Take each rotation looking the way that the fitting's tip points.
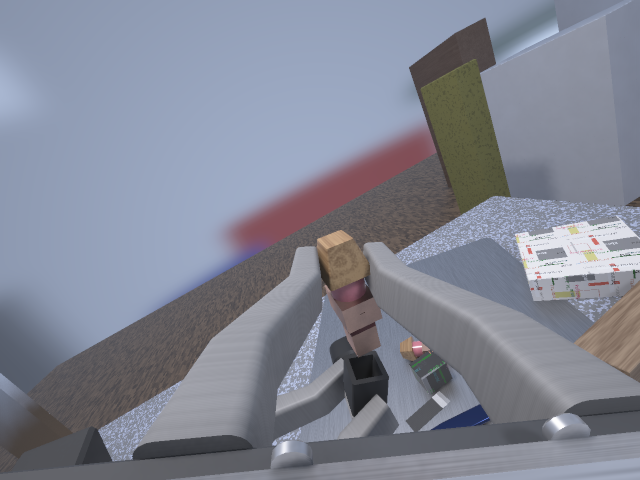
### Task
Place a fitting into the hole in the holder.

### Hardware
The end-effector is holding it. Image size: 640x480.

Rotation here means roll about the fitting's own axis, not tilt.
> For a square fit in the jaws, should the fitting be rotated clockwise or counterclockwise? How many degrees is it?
14 deg clockwise

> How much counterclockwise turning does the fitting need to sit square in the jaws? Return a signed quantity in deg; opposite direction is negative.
-14
